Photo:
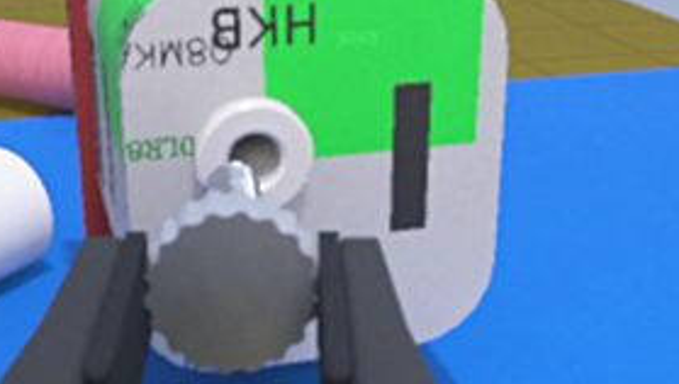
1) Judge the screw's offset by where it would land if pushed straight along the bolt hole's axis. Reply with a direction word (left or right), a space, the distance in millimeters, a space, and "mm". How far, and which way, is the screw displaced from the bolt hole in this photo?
left 3.7 mm
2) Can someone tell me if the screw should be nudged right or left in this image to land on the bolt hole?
It should be nudged right.
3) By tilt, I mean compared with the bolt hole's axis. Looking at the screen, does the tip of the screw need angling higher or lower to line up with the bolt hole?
Higher
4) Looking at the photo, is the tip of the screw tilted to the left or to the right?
To the right.
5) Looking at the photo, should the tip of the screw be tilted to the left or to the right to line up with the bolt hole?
To the left.
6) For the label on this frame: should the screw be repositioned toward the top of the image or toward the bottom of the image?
Top
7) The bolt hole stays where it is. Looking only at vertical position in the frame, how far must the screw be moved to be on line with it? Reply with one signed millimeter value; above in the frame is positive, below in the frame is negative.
+1.0 mm
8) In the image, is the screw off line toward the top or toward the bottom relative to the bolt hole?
Toward the bottom
